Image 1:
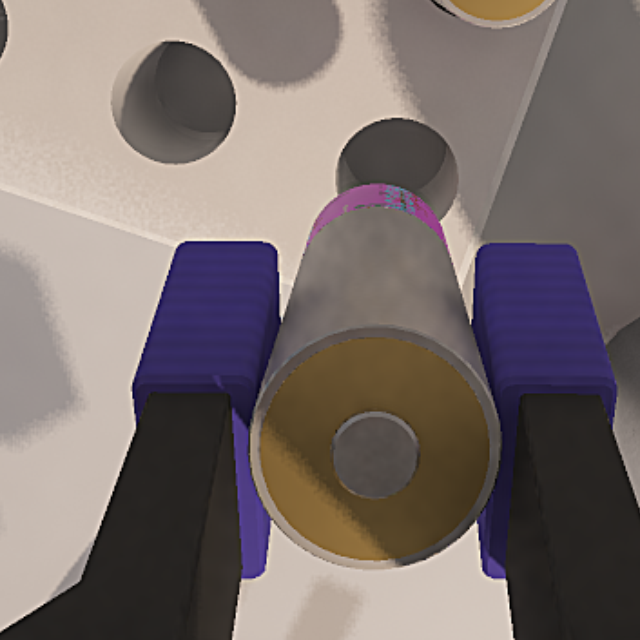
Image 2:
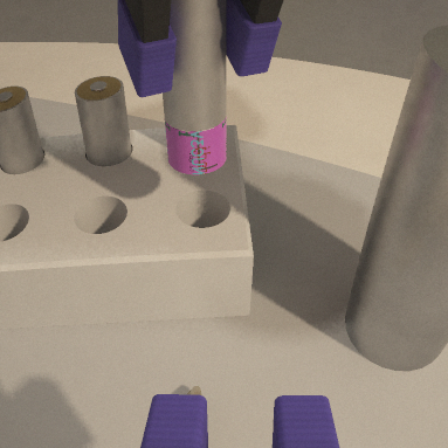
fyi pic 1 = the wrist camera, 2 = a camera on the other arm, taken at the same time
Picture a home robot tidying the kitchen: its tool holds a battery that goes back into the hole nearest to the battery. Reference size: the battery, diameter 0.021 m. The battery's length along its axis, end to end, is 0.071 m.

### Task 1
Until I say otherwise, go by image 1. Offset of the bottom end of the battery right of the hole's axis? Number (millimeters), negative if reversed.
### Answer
-3
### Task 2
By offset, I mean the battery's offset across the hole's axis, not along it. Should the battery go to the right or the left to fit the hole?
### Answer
It should go to the right.
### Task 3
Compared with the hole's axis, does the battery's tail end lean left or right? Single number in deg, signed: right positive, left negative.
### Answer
0
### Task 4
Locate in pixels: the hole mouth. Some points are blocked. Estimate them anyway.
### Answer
(396, 178)
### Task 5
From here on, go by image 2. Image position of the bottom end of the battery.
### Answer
(197, 157)
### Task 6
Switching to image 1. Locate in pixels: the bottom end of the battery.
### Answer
(377, 252)
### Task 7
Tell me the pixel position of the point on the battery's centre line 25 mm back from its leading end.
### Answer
(376, 298)
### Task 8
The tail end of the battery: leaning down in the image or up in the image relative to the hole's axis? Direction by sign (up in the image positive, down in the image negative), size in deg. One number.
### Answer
3
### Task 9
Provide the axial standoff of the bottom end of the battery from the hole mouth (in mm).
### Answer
31
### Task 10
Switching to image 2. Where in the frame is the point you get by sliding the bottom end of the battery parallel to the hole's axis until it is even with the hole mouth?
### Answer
(199, 218)
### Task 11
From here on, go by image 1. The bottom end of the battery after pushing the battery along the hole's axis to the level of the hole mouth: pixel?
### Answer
(378, 205)
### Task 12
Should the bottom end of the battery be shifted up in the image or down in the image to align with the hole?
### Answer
up
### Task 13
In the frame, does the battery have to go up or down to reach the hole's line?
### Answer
It has to go up in the frame.
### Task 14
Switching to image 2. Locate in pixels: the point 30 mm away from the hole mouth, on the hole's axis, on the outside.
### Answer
(201, 150)
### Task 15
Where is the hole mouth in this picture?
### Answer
(203, 208)
